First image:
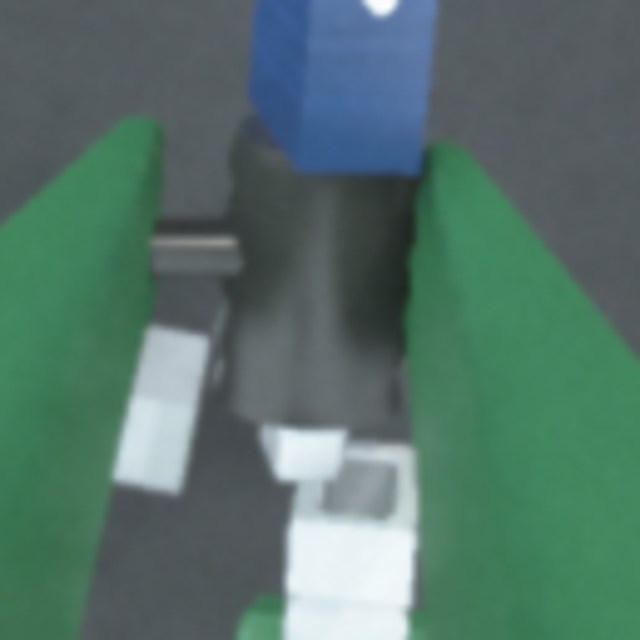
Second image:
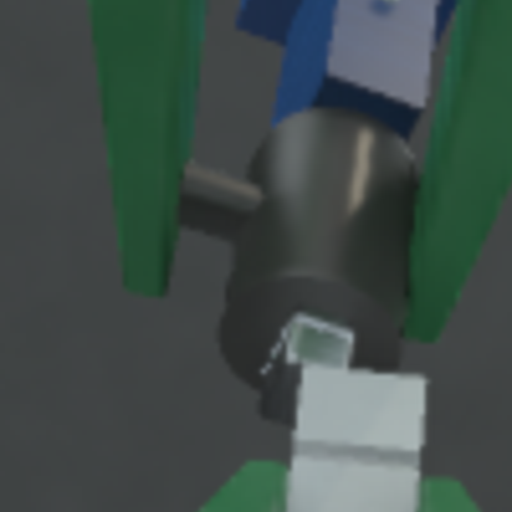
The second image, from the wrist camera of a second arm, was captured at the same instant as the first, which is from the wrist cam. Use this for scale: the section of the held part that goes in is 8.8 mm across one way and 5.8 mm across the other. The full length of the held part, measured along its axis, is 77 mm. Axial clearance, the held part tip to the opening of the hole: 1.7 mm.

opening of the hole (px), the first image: [359, 482]
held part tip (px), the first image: [300, 459]
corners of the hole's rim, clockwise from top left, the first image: [327, 450], [399, 457], [392, 517], [317, 509]
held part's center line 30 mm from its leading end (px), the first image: [329, 124]
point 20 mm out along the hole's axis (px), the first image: [374, 276]
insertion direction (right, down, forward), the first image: [-0.05, 0.90, 0.43]
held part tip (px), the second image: [302, 396]
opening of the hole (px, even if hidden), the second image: [360, 417]
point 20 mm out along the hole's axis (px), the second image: [378, 236]
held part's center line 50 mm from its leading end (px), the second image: [356, 32]
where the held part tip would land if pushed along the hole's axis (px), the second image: [300, 412]
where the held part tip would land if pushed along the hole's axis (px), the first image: [299, 475]
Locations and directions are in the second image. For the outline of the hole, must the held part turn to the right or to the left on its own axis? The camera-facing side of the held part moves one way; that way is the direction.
left
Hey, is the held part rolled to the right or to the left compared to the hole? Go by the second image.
right
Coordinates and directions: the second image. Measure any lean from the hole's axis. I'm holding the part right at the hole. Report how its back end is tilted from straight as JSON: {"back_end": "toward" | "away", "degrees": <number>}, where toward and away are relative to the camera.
{"back_end": "away", "degrees": 7}
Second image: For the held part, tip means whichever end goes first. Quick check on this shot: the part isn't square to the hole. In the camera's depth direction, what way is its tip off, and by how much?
Toward the camera, 7°
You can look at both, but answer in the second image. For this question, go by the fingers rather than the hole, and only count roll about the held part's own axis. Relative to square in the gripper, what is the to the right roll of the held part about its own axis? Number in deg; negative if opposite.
13
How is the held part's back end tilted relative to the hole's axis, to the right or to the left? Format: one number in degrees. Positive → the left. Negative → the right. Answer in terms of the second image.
-1
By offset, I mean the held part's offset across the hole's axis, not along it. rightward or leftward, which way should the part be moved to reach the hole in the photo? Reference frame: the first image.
rightward
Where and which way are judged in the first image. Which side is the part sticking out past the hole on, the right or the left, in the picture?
left
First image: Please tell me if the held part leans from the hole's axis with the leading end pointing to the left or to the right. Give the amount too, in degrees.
left, 1 deg
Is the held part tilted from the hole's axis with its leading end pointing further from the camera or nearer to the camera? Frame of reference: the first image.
nearer
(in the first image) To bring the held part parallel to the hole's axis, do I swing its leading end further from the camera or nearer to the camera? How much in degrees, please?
further, 7 deg
